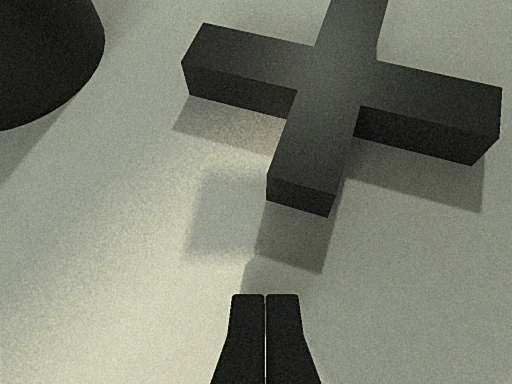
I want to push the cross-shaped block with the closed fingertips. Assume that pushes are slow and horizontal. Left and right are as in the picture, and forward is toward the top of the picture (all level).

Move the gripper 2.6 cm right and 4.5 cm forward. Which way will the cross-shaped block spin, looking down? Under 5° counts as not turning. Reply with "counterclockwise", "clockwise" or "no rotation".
counterclockwise

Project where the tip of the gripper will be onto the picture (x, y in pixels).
(342, 167)

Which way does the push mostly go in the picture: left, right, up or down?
up
